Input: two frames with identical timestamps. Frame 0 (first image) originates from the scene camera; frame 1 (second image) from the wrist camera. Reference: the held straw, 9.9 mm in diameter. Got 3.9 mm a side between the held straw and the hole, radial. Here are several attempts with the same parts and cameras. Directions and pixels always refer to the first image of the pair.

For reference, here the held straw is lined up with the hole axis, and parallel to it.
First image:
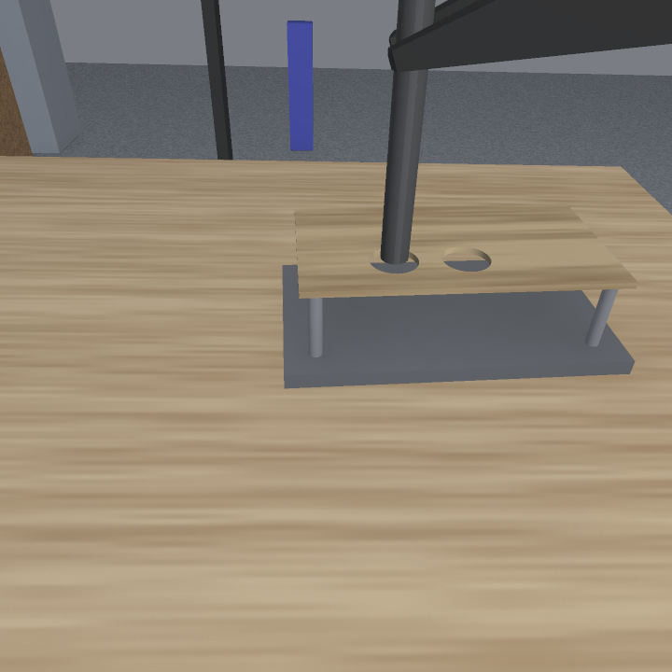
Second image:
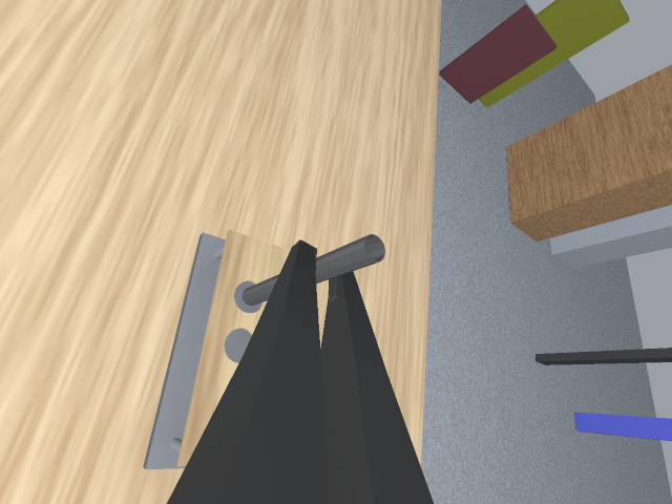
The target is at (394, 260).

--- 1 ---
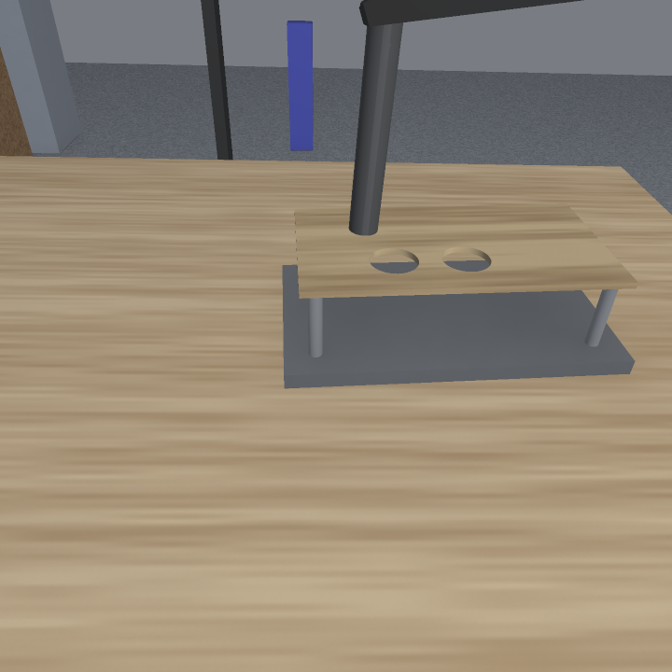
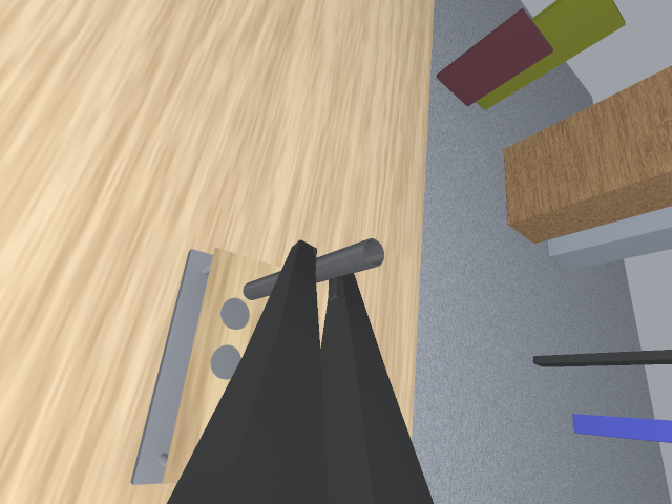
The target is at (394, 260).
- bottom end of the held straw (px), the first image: (363, 228)

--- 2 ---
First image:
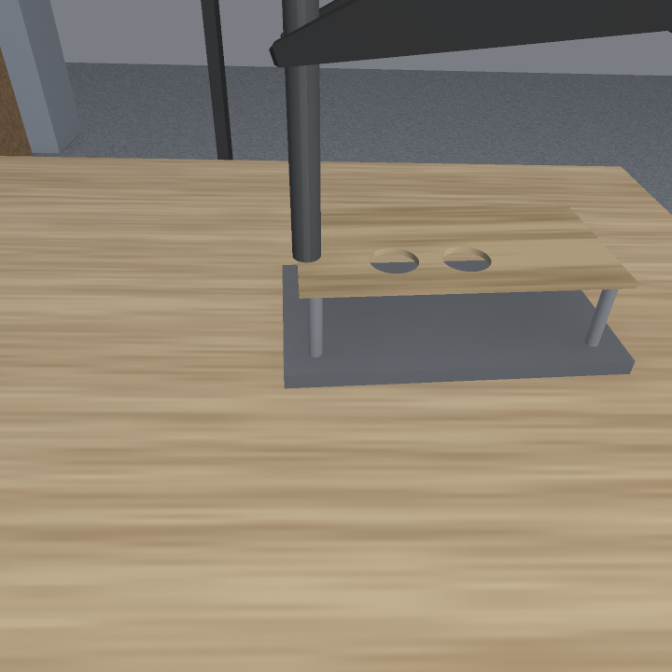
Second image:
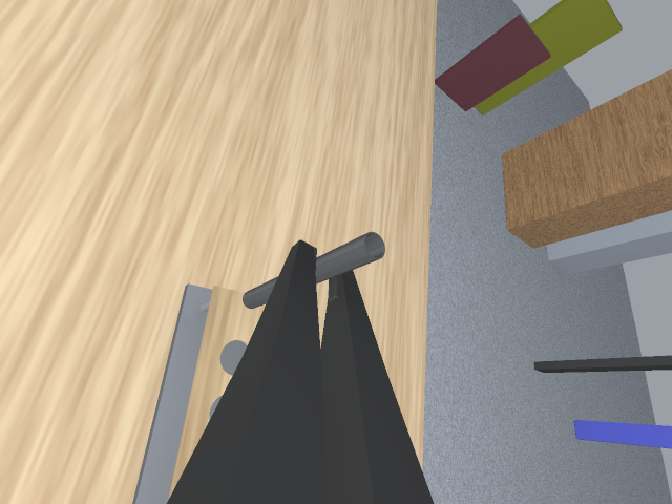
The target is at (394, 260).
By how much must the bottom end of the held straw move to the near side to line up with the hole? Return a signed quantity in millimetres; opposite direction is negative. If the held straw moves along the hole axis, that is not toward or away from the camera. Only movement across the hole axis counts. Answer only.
-2.3
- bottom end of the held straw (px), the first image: (306, 255)

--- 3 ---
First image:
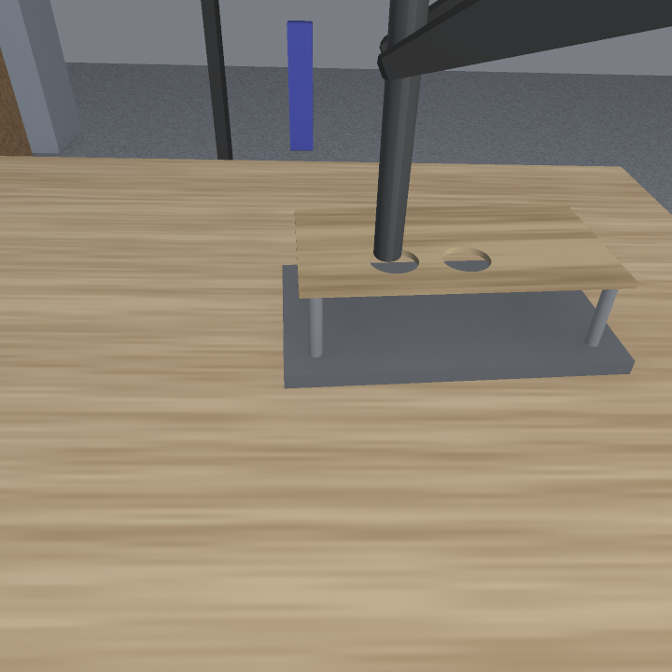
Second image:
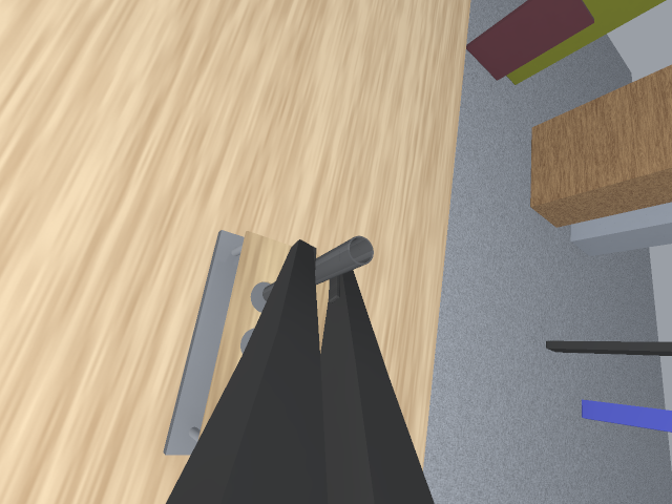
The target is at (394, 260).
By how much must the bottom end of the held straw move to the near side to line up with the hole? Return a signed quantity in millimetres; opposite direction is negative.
1.6
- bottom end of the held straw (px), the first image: (387, 253)

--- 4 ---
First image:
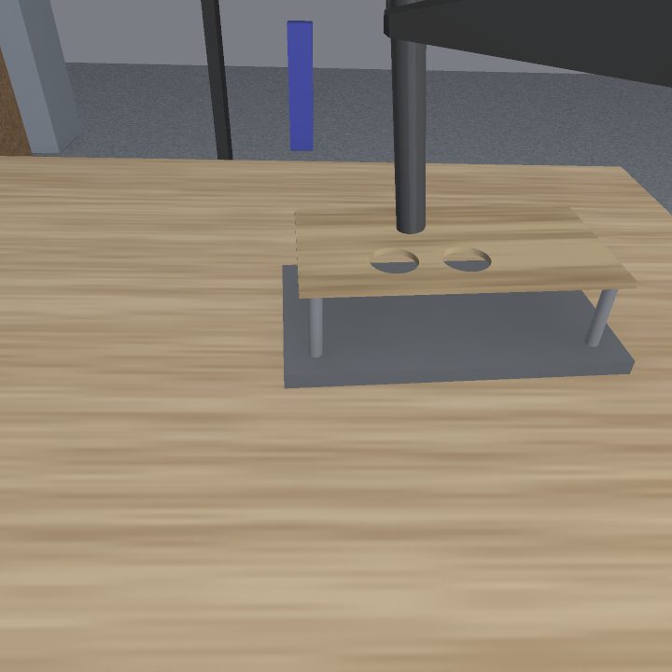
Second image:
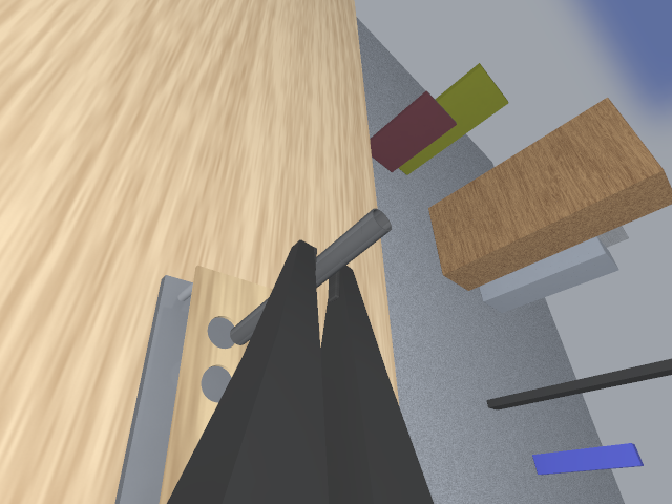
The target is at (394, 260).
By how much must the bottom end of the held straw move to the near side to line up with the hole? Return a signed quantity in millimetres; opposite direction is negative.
3.6
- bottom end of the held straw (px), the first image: (410, 226)
